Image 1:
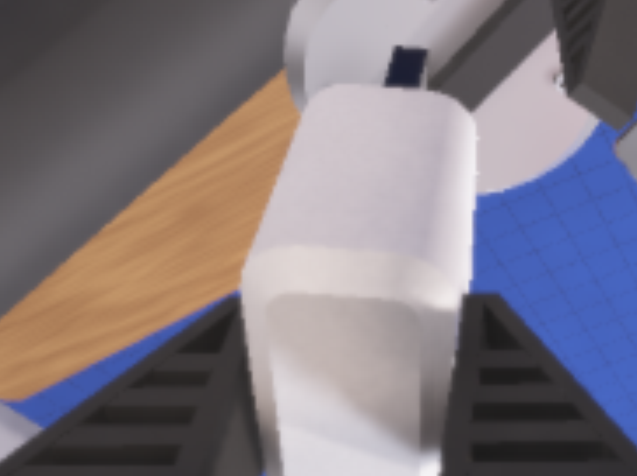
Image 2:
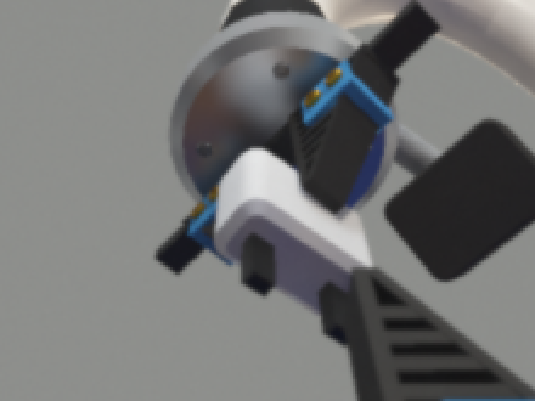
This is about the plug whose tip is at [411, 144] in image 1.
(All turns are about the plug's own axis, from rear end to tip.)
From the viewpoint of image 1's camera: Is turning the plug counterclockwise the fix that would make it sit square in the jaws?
yes

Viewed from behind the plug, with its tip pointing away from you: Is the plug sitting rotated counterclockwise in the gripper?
no

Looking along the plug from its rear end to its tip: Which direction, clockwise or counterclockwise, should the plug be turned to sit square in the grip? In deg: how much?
counterclockwise, 6 degrees

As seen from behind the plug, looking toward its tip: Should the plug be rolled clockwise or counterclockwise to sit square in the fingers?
counterclockwise
